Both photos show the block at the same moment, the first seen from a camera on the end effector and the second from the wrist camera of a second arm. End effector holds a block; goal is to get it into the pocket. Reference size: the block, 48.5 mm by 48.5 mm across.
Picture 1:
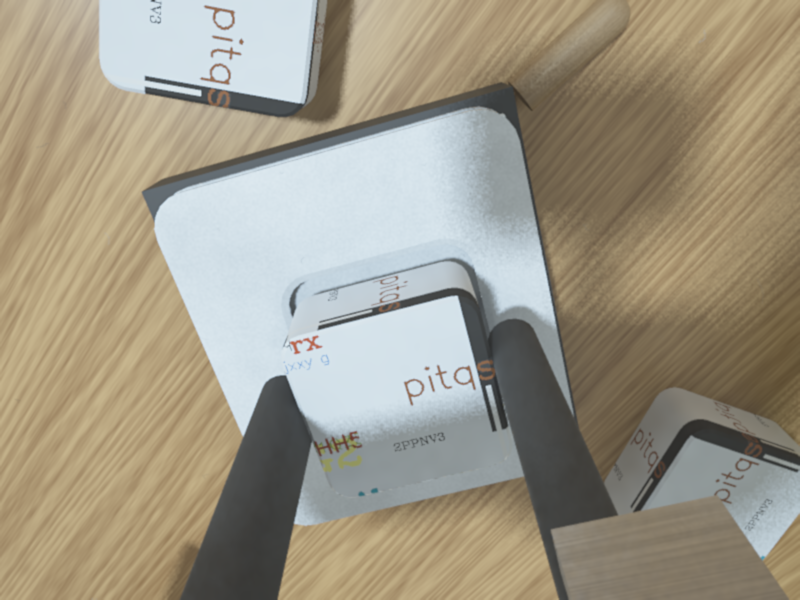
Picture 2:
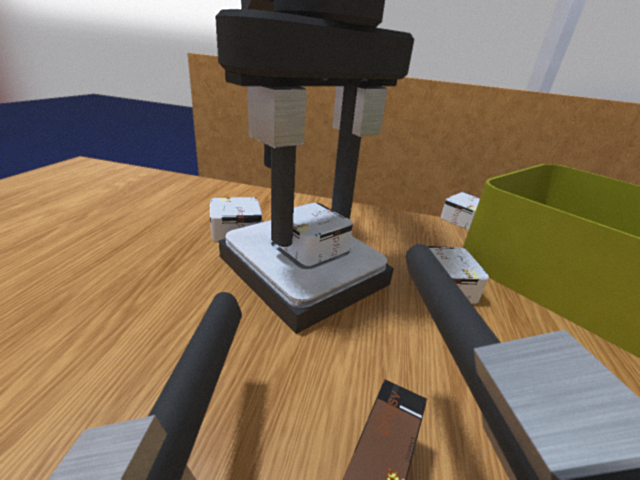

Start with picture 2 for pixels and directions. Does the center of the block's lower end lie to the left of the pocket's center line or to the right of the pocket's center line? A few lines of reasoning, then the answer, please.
Leading end at [311, 245], pocket at [310, 246]
Gap along the axis ≈ 1.3 mm
Pushed straight in, it lands at [311, 247]
Its miss has a component of 1.1 px right
Scale that way ≈ 1.18 px/mm
Offset = 1.1 / 1.18 = 0.9 mm
=> right
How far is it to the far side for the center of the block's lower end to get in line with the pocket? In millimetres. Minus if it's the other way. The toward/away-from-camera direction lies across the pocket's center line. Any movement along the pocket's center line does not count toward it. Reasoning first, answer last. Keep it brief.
Picture 2: leading end at [311, 245], pocket at [310, 246]
Picture 1: leading end at [399, 355], pocket at [398, 348]
Let g be the gap along the axis, d the offset away from picture 2's camera, and s the offset to the right in picture 2
s ≈ 1.0 mm
In picture 2 it looks 0.4 mm out along the axis: 0.86 g + 0.51 d = 0.4
In picture 1 it looks 2.2 mm out along the axis: 0.45 g - 0.79 d + 0.42 s = 2.2
Solving: g = 1.3 mm, d = -1.5 mm
=> 1.5
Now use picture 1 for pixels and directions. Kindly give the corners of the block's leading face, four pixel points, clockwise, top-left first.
[293, 302], [460, 259], [497, 405], [344, 441]
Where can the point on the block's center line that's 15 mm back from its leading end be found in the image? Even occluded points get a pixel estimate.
[400, 382]
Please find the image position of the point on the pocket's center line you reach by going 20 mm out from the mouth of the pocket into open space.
[399, 383]
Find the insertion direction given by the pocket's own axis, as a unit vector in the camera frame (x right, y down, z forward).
[-0.02, -0.38, 0.92]
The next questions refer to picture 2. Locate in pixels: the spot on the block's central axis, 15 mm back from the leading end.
[312, 230]
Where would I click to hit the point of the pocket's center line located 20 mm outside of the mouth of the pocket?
[312, 225]
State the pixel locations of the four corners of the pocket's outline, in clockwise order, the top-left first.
[267, 240], [314, 226], [353, 251], [304, 270]
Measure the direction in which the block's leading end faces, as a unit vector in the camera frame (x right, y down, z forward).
[-0.09, 0.86, 0.50]
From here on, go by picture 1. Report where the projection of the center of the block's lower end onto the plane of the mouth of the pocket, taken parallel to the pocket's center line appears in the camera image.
[399, 353]
